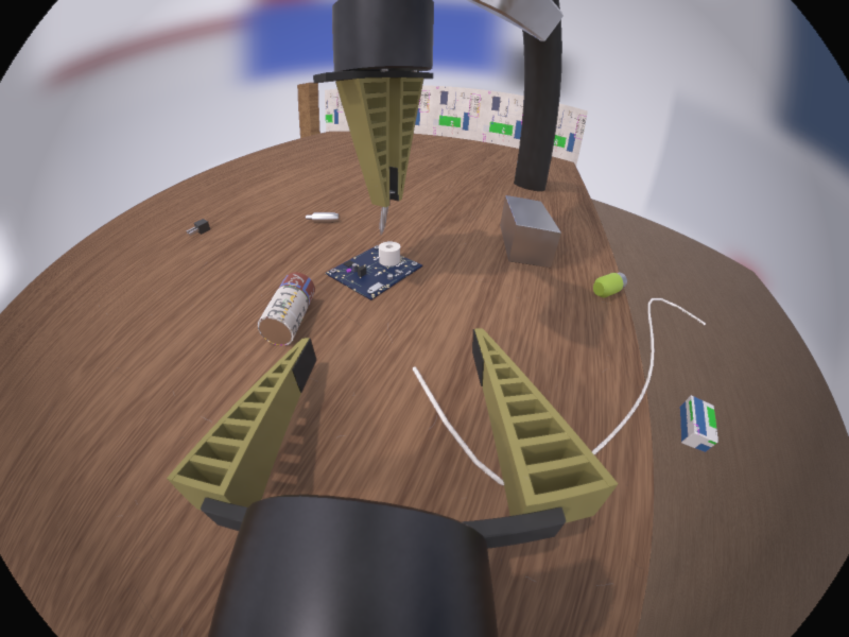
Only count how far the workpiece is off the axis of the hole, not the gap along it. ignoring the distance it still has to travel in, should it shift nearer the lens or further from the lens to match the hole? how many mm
nearer the lens, 6 mm

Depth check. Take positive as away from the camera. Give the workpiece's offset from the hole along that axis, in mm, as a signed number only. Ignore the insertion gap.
+6

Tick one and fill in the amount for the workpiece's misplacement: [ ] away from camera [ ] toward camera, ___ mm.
Away from camera, 6 mm

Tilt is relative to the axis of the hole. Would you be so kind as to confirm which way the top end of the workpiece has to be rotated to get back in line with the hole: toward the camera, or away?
Toward

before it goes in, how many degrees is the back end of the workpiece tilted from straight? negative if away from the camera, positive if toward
-10.0°

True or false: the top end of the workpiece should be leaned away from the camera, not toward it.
False

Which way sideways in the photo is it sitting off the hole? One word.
left

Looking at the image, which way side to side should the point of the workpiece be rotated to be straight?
Right

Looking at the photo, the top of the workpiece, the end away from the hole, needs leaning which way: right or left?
left

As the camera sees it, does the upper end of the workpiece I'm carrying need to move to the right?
No
